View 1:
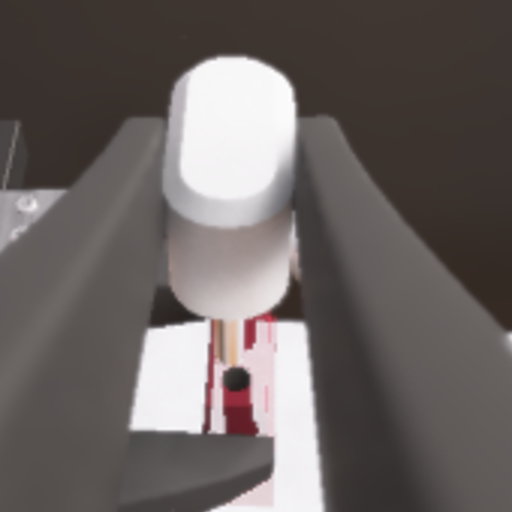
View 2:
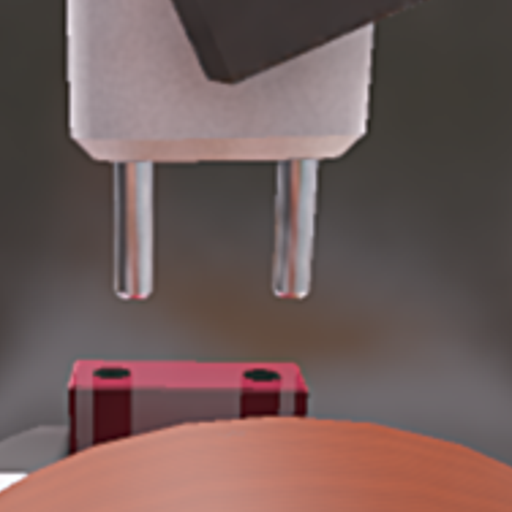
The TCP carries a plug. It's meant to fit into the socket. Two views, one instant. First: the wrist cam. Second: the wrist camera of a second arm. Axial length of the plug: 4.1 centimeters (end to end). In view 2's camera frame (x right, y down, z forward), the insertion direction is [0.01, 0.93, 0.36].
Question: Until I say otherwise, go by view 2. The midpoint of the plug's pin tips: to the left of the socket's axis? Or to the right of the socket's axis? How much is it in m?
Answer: Right, 0.003 m

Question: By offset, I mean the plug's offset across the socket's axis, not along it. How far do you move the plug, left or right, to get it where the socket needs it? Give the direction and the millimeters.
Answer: 3 mm left

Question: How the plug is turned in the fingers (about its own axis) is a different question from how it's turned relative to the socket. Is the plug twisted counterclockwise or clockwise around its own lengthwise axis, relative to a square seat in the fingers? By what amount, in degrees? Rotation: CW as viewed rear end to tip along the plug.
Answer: Clockwise, 1.3°

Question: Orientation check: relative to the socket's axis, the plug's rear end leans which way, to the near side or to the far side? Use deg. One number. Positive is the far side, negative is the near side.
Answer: 1.0
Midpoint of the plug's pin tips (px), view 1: (231, 307)
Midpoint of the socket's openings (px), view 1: (239, 331)
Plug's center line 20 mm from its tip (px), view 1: (231, 226)
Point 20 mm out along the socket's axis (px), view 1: (236, 259)
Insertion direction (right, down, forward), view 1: [-0.01, 0.70, 0.72]
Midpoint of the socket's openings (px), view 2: (186, 374)
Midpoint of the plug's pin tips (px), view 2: (212, 294)
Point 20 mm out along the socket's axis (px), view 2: (191, 217)
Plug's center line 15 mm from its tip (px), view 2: (215, 168)
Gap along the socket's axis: 0.011 m
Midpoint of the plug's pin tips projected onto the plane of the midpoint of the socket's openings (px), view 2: (208, 376)
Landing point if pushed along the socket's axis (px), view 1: (233, 344)
